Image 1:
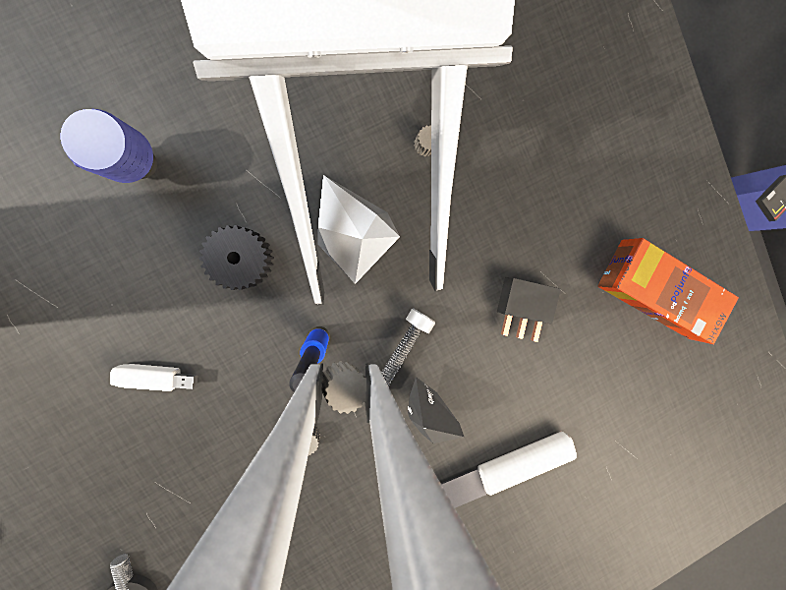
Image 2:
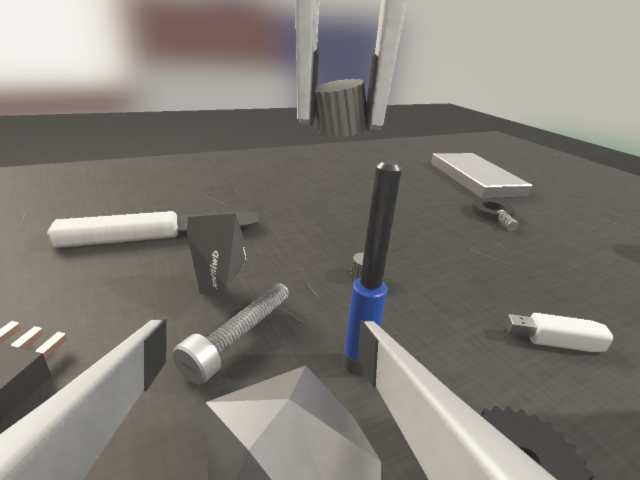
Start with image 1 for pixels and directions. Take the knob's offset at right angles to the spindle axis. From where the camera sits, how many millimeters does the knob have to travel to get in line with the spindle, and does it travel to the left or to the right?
15 mm, to the left
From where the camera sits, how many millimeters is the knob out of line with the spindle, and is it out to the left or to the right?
15 mm, to the right
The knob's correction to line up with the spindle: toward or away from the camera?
Away
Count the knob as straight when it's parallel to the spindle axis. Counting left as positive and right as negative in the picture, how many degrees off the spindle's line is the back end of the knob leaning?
-12°
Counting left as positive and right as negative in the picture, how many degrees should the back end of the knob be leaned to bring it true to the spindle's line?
12°
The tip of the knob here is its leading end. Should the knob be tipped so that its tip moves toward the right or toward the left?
Its tip should move toward the right.
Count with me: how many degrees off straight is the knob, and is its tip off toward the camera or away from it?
6 degrees, away from the camera.
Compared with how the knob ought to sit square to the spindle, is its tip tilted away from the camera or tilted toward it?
Away from the camera
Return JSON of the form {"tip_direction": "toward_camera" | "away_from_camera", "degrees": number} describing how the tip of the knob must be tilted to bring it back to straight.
{"tip_direction": "toward_camera", "degrees": 6}
